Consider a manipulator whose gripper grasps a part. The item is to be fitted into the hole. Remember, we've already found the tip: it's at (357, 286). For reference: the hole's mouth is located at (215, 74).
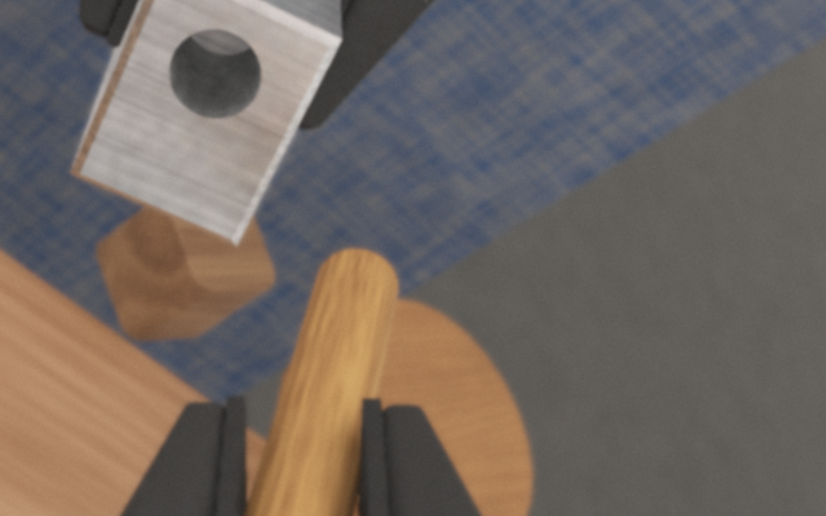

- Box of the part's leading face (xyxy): [316, 249, 398, 321]
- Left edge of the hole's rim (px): (169, 72)
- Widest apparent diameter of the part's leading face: 82 px
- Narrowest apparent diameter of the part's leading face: 72 px
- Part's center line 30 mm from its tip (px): (317, 443)
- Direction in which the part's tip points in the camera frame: [0.16, -0.54, 0.83]
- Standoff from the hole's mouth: 0.8 mm
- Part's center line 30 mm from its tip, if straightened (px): (365, 446)
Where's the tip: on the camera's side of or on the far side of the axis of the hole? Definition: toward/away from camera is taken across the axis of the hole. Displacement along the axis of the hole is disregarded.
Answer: Far side
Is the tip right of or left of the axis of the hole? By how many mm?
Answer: Right, 15.3 mm
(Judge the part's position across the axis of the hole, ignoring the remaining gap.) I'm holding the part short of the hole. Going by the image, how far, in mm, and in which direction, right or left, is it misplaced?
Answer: 15.3 mm, right
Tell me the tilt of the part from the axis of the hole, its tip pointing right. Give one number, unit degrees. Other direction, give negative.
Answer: +8.1
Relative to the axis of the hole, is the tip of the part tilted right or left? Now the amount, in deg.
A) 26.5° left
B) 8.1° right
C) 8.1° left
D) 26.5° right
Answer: B
